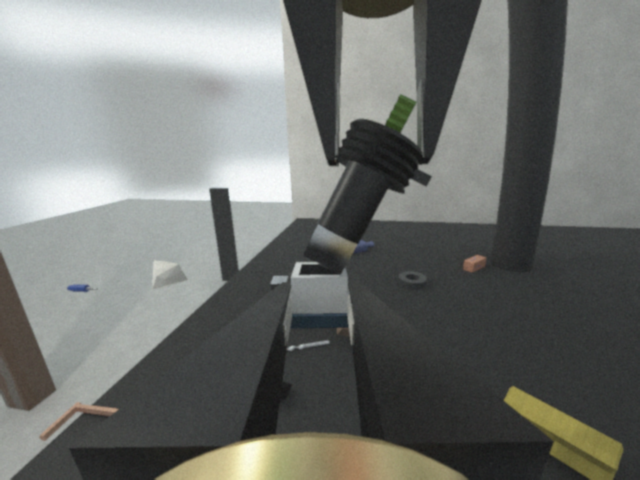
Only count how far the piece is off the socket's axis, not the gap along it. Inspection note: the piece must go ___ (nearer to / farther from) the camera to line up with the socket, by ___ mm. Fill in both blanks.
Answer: Farther from, 5 mm

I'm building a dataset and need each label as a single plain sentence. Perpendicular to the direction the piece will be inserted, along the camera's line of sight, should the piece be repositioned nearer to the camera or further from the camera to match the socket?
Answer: It should be repositioned further from the camera.

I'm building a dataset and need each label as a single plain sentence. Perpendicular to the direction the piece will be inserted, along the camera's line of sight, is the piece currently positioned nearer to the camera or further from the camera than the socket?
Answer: It is positioned nearer to the camera.

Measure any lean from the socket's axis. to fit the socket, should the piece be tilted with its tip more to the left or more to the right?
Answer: right

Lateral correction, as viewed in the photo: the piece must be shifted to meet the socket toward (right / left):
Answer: Left

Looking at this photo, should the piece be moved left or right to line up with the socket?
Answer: It should be moved left.

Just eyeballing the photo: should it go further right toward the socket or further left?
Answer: It should go further left.
